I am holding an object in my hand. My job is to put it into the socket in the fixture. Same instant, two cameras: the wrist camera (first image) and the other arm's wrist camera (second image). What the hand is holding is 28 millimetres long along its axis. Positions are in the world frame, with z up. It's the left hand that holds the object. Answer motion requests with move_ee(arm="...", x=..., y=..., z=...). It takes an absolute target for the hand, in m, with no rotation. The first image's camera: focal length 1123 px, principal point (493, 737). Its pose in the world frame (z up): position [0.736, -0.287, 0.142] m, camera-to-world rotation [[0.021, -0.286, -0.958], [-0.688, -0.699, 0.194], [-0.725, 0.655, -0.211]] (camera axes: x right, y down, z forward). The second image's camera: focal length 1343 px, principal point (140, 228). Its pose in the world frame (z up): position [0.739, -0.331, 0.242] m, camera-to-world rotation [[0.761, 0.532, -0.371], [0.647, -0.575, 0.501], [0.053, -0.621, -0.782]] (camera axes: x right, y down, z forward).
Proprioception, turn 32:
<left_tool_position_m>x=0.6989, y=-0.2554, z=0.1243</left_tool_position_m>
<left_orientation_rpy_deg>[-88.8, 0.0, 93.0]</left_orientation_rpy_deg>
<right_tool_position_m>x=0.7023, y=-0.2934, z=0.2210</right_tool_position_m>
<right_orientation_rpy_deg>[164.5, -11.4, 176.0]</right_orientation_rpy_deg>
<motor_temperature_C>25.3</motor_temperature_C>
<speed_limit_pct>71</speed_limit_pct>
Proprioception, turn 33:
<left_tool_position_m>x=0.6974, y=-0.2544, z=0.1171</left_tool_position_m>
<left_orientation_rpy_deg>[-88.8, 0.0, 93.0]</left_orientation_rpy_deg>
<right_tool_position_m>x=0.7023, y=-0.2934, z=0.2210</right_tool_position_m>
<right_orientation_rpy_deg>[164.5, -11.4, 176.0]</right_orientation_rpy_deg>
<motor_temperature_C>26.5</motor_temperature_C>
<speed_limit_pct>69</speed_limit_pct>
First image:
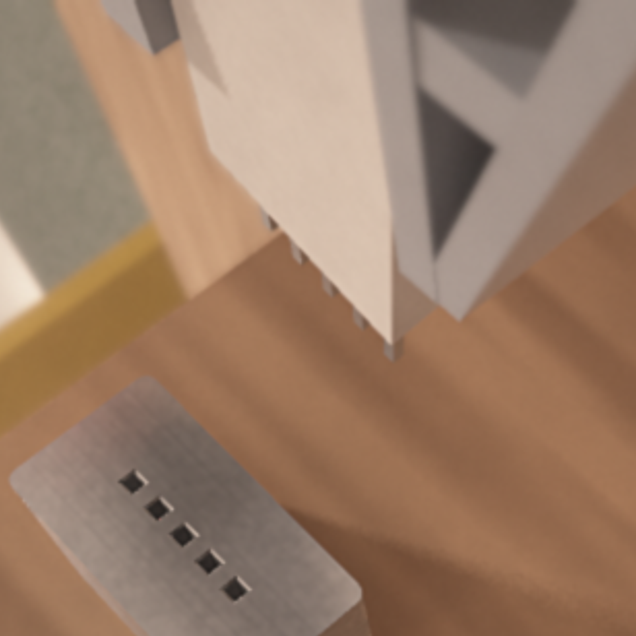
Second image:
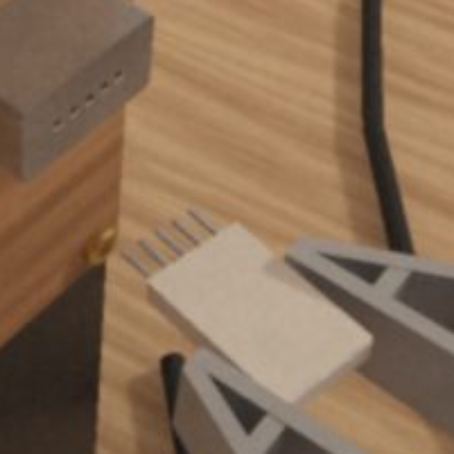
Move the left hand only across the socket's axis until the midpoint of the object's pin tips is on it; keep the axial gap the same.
move_ee(arm="left", x=0.6974, y=-0.2545, z=0.1313)

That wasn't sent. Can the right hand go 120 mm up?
move_ee(arm="right", x=0.7023, y=-0.2934, z=0.3410)
